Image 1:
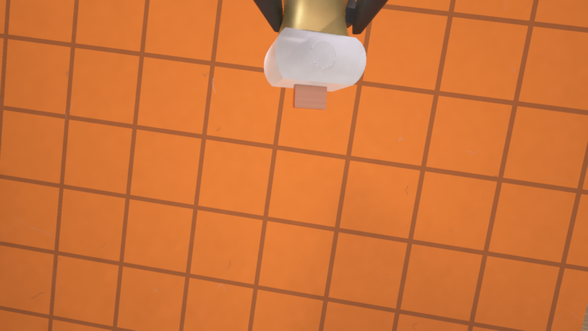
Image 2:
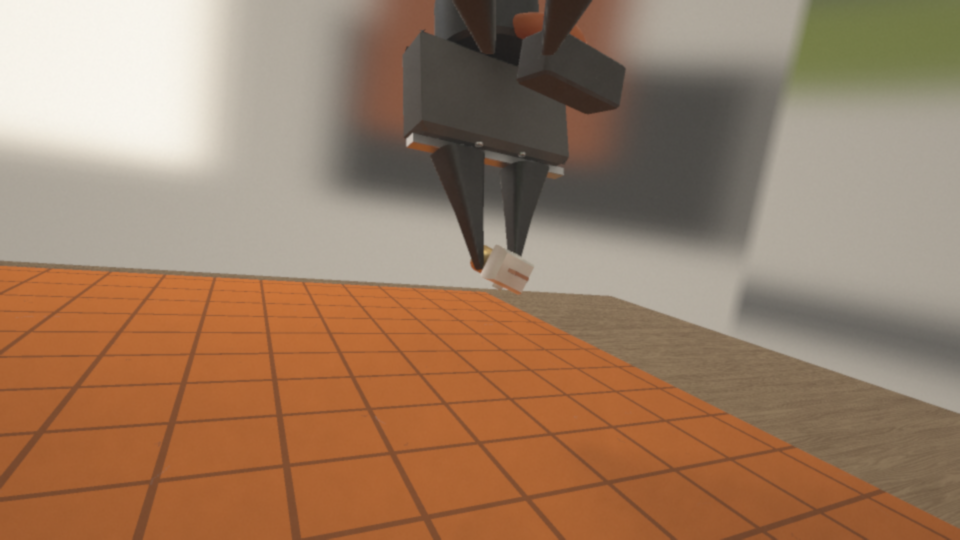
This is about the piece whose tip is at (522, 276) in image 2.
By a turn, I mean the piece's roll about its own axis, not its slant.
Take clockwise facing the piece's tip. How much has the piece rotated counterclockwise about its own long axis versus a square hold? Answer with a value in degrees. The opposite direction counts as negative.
-19
